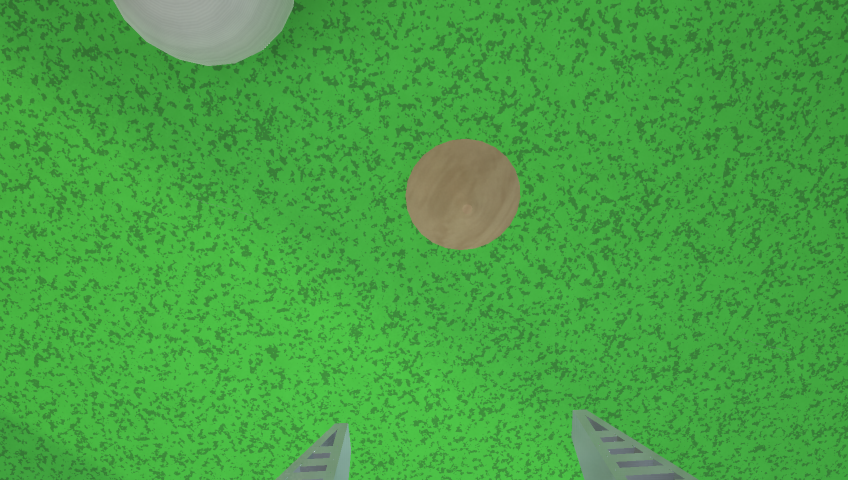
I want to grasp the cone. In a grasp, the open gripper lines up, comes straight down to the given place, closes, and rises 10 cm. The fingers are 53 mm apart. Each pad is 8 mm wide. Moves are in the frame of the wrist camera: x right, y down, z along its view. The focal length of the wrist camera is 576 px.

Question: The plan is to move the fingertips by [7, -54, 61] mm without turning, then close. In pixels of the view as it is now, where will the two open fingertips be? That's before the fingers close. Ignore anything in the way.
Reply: [392, 219] and [546, 211]

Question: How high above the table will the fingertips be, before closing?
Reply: 21 mm

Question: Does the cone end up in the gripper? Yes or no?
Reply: No
